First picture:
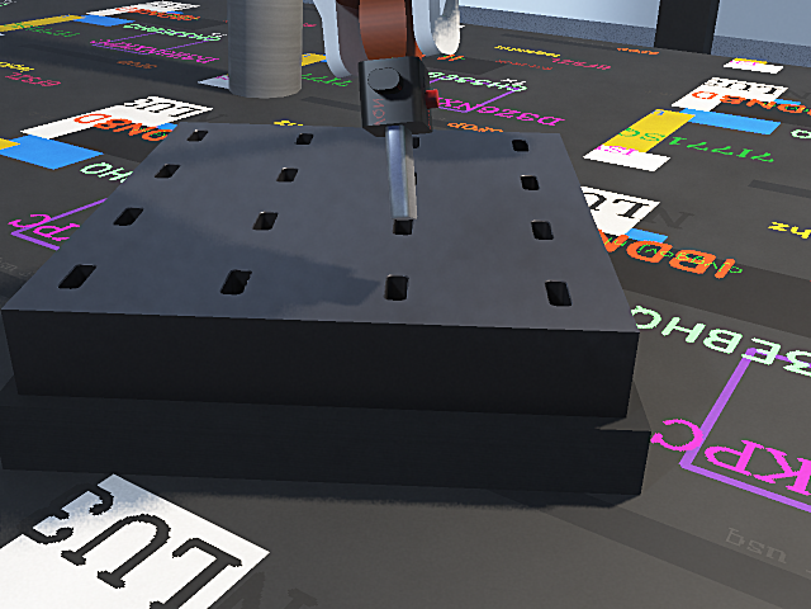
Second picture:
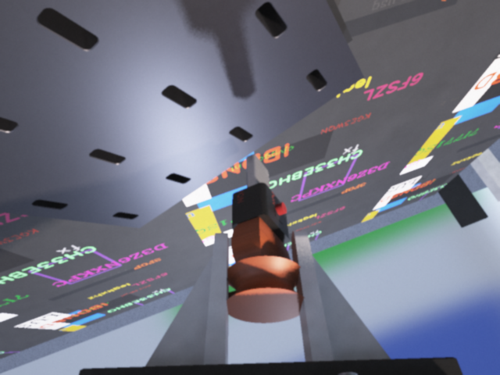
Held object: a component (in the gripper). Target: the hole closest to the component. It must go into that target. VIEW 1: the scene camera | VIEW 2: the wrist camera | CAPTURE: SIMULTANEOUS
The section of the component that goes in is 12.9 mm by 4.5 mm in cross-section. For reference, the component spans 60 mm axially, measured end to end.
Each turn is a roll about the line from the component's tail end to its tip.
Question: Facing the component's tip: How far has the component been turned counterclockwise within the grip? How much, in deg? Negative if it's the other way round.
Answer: -29
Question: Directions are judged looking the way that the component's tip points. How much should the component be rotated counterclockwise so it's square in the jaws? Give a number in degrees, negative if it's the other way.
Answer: -29
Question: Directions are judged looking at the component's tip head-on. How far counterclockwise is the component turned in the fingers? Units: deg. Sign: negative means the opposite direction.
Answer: -29
